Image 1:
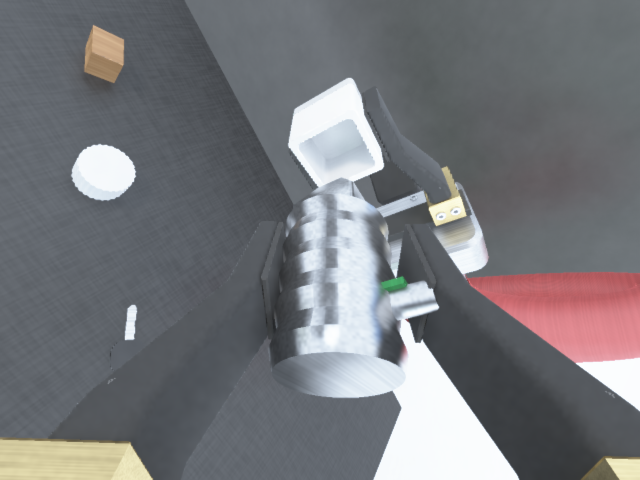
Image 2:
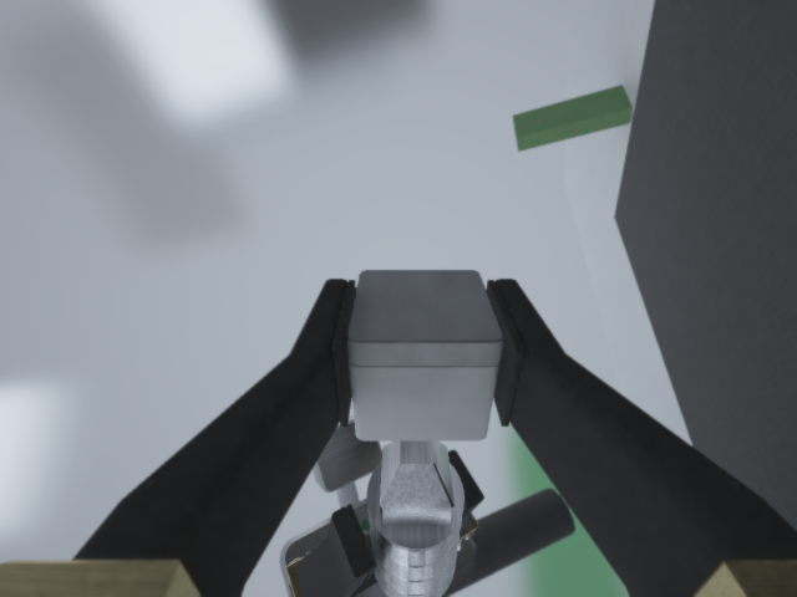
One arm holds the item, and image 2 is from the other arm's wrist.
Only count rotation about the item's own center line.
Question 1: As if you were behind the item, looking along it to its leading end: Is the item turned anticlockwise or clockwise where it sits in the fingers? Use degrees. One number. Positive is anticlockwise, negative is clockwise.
29.9
